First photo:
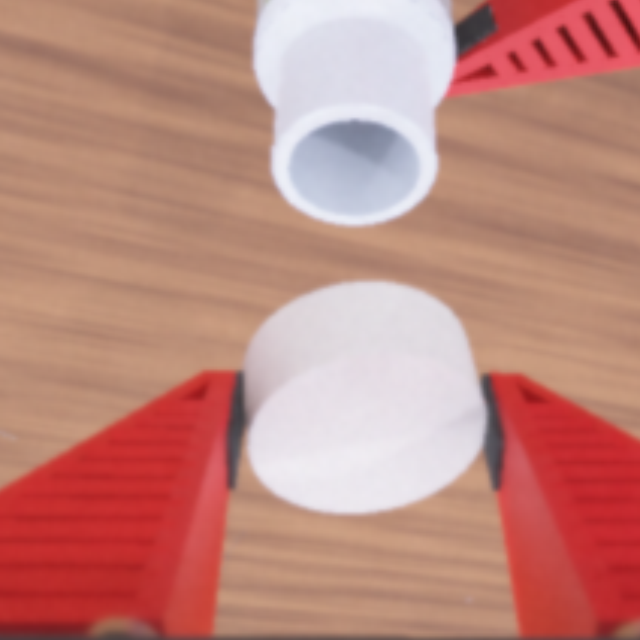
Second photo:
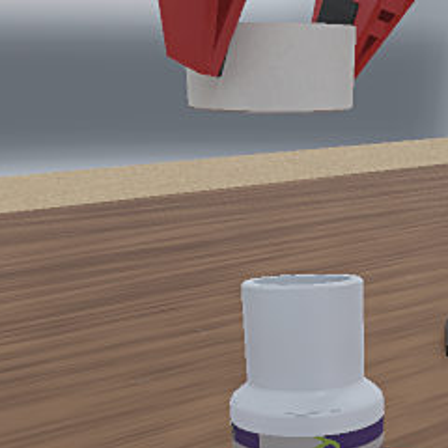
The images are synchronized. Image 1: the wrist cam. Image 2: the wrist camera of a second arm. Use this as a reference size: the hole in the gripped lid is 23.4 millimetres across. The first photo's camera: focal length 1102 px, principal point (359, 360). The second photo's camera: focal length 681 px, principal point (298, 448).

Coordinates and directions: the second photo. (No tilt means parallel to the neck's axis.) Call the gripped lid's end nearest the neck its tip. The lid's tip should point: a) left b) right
b
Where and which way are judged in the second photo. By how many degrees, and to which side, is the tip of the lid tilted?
3° to the left
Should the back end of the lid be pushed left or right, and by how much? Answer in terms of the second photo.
Left, 3°
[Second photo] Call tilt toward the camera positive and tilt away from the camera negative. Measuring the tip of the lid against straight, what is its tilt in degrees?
-11°
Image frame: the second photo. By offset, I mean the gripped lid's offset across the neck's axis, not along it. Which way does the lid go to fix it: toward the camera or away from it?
Toward the camera, 2.8 mm.
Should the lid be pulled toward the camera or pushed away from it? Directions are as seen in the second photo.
pulled
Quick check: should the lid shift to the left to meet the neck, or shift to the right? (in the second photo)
It should shift to the right.
